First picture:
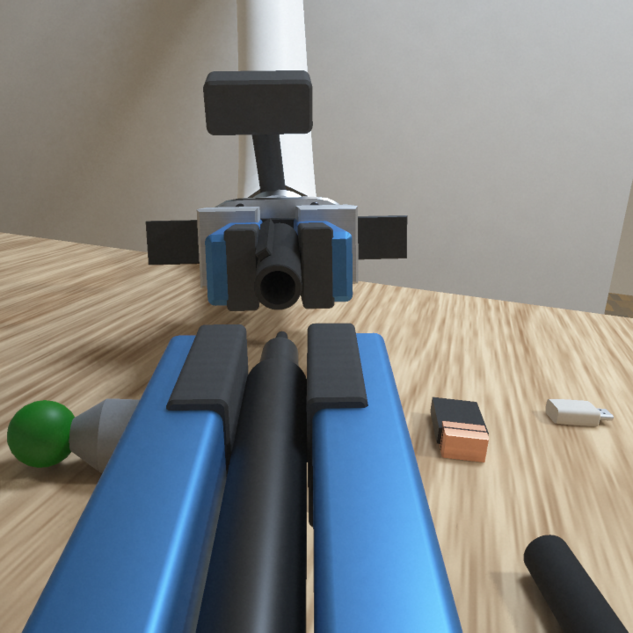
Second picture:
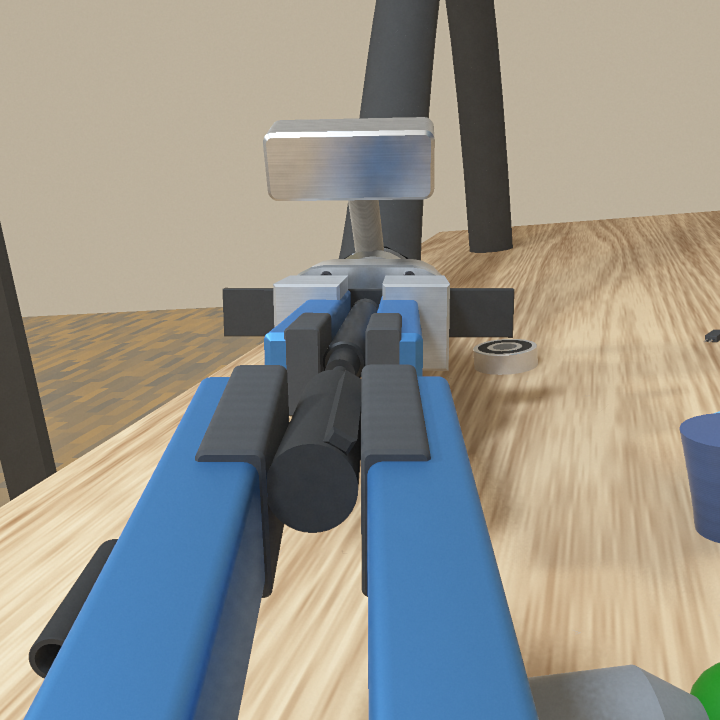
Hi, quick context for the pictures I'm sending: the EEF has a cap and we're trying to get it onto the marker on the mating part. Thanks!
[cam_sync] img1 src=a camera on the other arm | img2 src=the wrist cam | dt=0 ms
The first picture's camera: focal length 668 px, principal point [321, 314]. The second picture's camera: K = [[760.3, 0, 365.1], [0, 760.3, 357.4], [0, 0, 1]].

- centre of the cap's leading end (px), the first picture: [277, 287]
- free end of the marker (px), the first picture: [282, 336]
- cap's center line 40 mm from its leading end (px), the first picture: [279, 247]
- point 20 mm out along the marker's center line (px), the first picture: [285, 305]
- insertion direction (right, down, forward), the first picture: [0.02, 0.35, -0.94]
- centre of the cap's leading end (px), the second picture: [334, 400]
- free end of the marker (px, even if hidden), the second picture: [336, 382]
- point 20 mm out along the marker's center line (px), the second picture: [327, 403]
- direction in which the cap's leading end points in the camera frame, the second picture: [0.02, -0.19, 0.98]
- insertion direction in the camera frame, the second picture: [0.05, -0.18, 0.98]
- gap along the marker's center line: 26.6 mm
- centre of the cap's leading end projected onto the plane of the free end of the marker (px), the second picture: [344, 372]
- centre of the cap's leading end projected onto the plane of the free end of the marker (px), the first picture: [272, 326]
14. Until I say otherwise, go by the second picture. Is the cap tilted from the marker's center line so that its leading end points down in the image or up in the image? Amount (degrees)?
0 degrees
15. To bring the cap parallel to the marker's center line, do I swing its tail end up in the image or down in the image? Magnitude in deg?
0 degrees
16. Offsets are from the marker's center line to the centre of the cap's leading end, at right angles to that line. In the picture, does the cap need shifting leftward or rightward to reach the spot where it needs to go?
It needs shifting leftward.
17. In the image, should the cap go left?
Yes
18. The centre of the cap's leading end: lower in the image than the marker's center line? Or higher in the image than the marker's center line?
higher
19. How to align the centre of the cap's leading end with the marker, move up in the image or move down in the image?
down
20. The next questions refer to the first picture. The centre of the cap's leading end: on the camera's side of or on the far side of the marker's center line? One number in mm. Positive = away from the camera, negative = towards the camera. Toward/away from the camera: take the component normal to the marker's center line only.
-2.0
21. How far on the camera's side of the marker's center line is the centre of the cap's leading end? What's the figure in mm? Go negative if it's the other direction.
2.0
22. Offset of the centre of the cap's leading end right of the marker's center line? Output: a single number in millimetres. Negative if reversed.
-2.3
